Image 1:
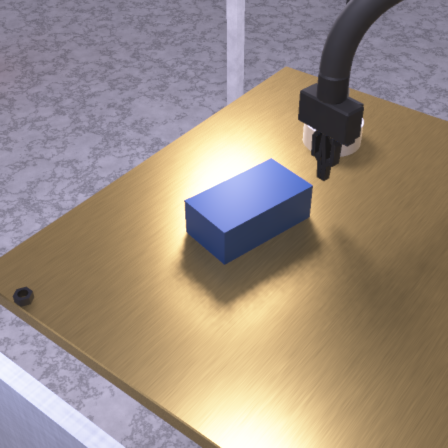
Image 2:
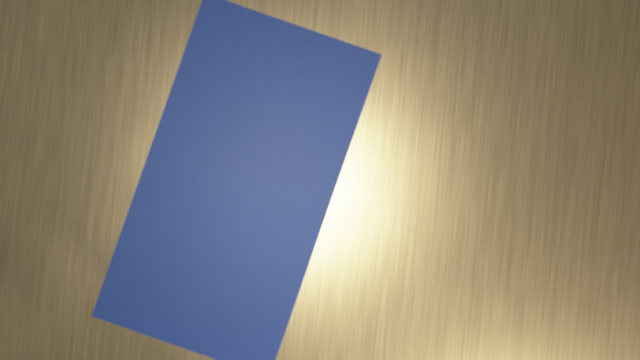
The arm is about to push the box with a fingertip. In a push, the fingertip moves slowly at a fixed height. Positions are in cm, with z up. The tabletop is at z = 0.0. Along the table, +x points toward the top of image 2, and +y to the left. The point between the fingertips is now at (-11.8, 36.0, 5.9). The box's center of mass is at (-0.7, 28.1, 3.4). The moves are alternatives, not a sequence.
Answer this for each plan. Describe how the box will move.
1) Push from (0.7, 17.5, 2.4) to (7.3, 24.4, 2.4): It slides, and turns counterclockwise by about 30° (seen from above).
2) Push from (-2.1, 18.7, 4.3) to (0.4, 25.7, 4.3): It slides, and turns counterclockwise by about 10° (seen from above).
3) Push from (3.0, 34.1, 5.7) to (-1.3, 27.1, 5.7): It slides along with almost no turn.
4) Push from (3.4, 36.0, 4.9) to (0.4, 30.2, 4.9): It slides along with almost no turn.
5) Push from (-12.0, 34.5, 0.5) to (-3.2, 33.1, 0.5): It slides, and turns clockwise by about 10° (seen from above).
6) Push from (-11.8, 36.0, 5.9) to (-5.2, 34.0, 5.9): It slides, and turns clockwise by about 5° (seen from above).
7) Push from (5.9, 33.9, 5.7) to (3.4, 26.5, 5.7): It slides, and turns clockwise by about 25° (seen from above).
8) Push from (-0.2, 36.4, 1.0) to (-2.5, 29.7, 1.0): It slides, and turns counterclockwise by about 20° (seen from above).
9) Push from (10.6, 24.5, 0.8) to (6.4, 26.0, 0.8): It slides along with almost no turn.
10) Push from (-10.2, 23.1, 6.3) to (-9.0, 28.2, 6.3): It slides, and turns clockwise by about 15° (seen from above).
